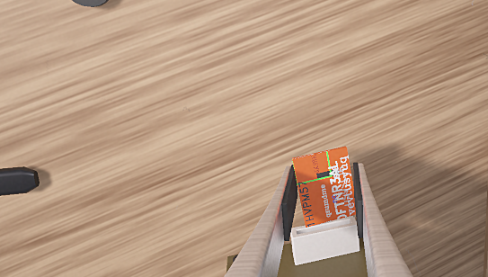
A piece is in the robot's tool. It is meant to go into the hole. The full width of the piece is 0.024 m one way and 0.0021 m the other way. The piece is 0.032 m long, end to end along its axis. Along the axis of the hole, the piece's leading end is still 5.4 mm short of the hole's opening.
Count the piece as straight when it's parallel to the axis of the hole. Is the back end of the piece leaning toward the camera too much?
No

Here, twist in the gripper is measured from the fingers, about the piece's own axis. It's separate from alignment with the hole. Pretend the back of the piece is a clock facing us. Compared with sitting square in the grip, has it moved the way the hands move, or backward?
It has moved backward, 10.9°.

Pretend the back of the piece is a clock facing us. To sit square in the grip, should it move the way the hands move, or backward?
It should move the way the hands move, 10.9°.

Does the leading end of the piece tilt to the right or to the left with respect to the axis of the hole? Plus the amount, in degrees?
5.1 deg right

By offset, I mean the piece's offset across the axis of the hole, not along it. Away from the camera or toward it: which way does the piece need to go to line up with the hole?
away

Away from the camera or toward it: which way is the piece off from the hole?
toward

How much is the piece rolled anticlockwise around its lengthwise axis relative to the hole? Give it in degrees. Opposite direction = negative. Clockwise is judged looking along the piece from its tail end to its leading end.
-2.0
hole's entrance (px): [324, 226]
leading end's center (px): [331, 219]
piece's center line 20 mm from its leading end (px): [324, 178]
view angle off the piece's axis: 62.5 deg
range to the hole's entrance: 18.5 cm
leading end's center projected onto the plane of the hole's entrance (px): [332, 230]
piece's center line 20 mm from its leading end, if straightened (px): [328, 178]
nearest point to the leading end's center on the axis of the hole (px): [323, 215]
